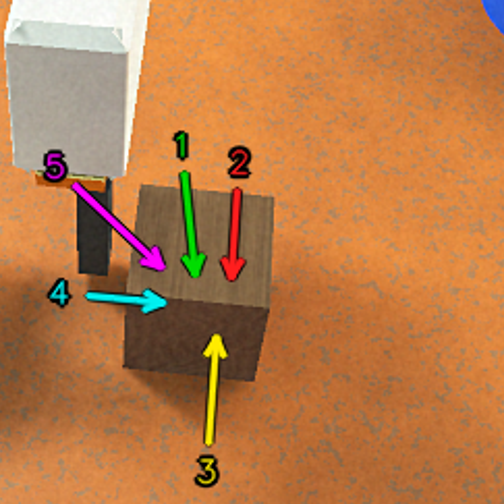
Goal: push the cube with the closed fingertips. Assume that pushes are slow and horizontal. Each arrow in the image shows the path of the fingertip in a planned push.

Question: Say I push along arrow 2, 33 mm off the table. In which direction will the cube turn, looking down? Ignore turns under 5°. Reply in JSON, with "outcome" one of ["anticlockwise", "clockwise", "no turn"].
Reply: {"outcome": "clockwise"}
